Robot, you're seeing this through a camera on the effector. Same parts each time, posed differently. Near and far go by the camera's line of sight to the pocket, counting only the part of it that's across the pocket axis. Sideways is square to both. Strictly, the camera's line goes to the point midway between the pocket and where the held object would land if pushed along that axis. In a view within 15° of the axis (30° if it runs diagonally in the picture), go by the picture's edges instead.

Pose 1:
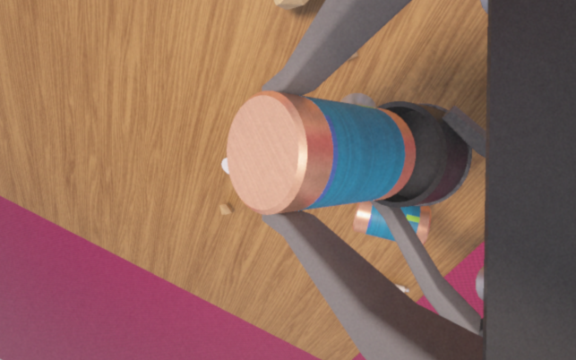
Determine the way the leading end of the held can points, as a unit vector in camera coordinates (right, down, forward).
[0.75, -0.02, 0.66]

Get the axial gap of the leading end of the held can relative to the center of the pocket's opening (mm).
19

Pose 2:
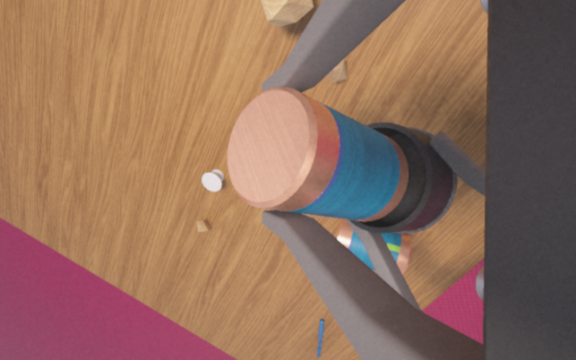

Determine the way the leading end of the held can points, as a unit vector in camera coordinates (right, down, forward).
[0.69, 0.17, 0.71]

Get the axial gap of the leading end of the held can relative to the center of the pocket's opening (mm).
4

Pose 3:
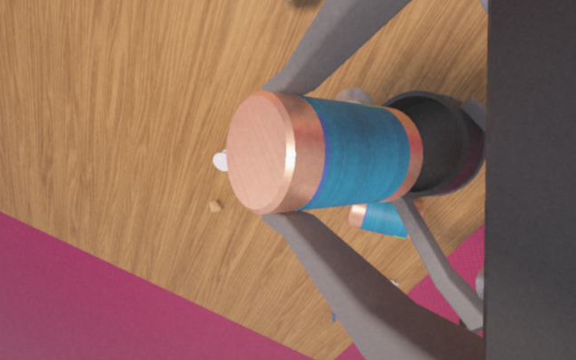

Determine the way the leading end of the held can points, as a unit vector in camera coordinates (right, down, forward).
[0.82, -0.01, 0.57]

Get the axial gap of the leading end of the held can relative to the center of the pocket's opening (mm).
27

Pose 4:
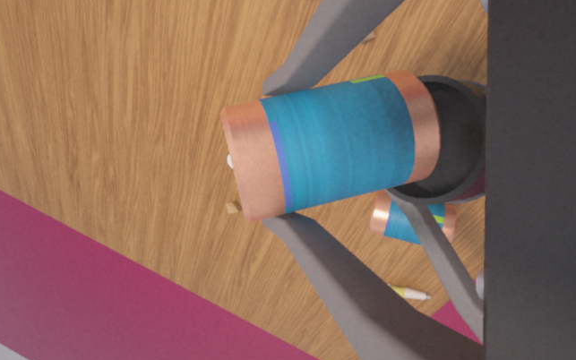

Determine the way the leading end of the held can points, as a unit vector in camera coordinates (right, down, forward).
[0.97, -0.23, 0.11]

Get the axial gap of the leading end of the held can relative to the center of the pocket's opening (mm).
14

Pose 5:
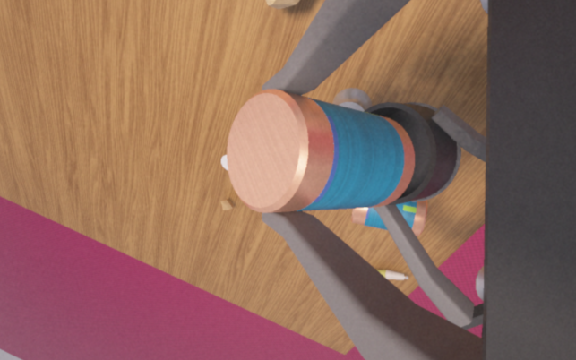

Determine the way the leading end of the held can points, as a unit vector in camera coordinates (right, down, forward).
[0.75, 0.05, 0.66]

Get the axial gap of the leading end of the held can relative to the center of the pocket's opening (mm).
22

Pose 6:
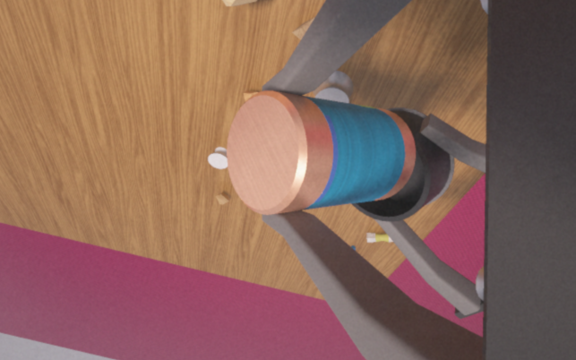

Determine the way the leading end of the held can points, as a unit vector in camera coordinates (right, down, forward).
[0.75, -0.02, 0.66]

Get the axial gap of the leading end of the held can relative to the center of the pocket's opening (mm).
8

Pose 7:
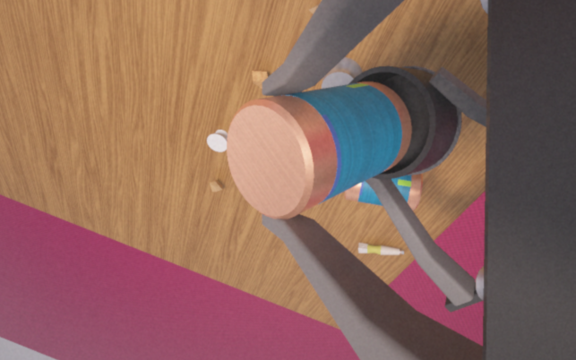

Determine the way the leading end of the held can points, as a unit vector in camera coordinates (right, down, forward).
[0.71, -0.25, 0.66]

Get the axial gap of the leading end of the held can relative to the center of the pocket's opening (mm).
4

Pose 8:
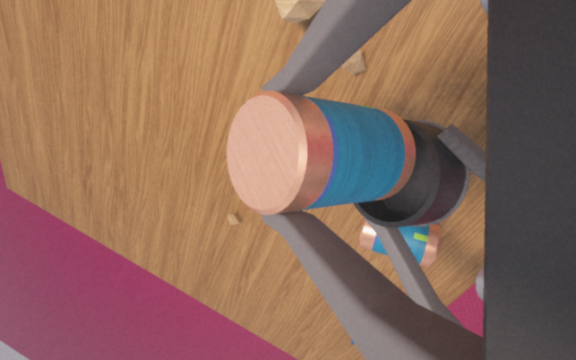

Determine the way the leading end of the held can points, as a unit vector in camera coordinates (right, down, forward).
[0.75, -0.02, 0.66]

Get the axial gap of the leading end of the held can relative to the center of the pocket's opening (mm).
11
